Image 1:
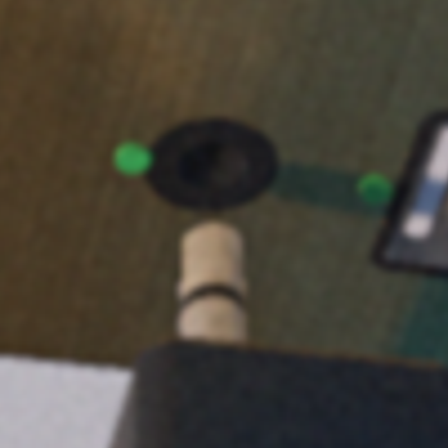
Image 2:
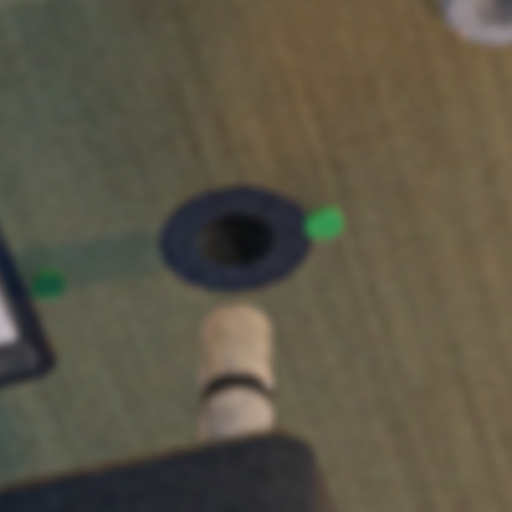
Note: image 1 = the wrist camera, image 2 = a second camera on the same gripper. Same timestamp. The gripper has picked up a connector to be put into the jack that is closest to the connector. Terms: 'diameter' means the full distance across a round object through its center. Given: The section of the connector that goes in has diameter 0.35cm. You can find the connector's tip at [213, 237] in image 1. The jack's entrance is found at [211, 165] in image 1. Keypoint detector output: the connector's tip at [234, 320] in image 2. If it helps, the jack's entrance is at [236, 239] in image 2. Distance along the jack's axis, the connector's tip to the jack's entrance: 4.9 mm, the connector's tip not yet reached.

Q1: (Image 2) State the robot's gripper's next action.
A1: It's lined up and straight, so slide it straight in.
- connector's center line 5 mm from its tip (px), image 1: [212, 315]
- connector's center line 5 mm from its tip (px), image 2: [235, 409]
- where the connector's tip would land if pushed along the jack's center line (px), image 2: [232, 239]
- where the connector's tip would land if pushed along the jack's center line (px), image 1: [214, 166]
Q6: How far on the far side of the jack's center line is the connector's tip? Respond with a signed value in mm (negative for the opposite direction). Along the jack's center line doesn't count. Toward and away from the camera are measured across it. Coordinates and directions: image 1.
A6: 0
